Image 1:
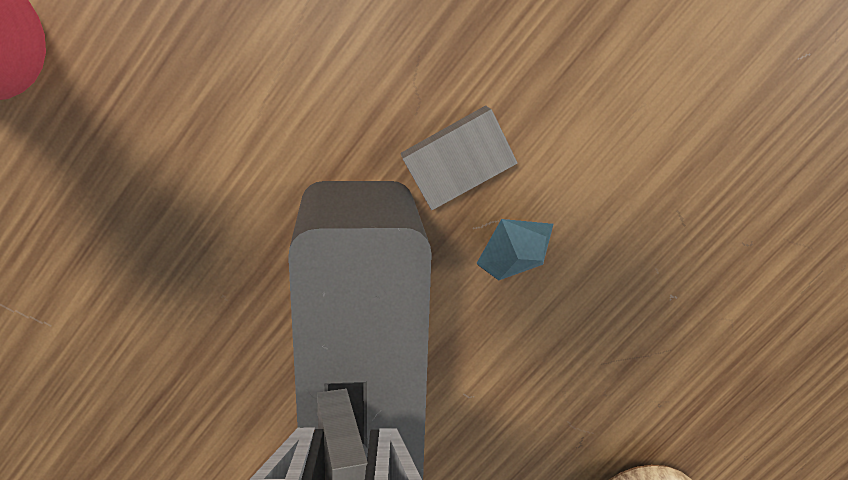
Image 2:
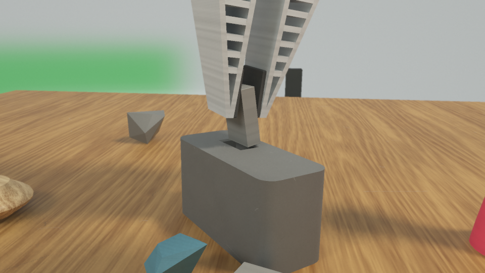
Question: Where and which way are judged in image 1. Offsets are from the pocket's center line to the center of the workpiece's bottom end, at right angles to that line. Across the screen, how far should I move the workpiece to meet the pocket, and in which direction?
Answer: 3.5 mm to the right

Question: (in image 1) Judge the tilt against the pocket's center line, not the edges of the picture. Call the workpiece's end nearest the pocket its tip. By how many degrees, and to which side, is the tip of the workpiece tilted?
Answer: 9° to the left

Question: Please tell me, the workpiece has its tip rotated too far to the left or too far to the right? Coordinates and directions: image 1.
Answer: Too far to the left.
